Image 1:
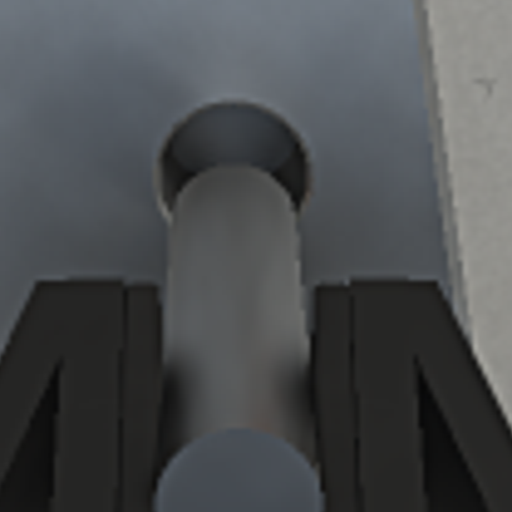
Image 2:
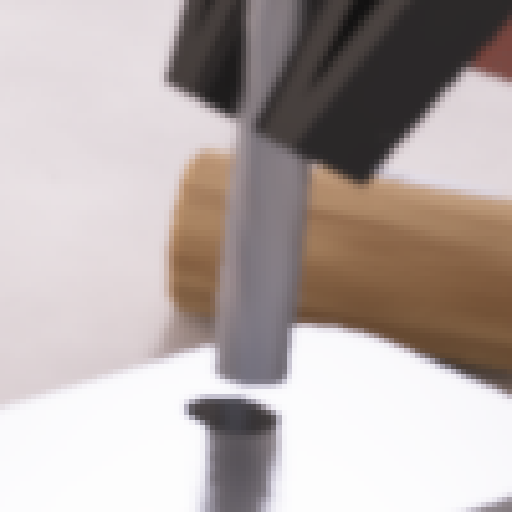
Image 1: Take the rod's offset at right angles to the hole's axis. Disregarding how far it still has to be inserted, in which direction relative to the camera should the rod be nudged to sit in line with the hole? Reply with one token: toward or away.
toward
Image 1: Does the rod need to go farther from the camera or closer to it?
Closer to the camera, by 2 mm.
